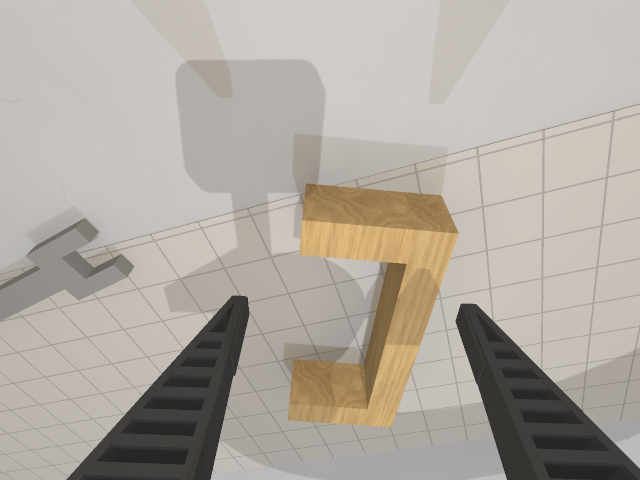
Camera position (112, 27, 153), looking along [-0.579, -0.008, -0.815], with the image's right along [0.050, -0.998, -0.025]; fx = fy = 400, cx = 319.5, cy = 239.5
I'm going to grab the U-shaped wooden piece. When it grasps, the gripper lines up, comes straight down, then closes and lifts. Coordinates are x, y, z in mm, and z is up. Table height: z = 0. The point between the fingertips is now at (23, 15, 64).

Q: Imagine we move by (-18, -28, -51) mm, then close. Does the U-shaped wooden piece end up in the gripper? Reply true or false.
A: true

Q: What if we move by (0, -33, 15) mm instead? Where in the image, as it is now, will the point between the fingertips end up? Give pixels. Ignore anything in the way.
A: (472, 354)

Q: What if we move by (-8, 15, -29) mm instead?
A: (307, 266)

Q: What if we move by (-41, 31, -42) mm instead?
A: (271, 302)

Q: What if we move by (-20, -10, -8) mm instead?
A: (373, 334)
